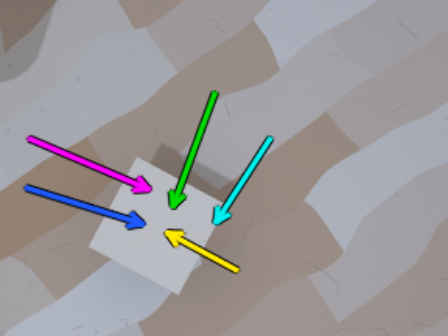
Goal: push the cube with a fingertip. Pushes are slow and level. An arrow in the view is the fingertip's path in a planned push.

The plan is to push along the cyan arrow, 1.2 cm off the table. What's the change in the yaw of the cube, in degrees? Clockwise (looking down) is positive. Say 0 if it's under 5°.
44
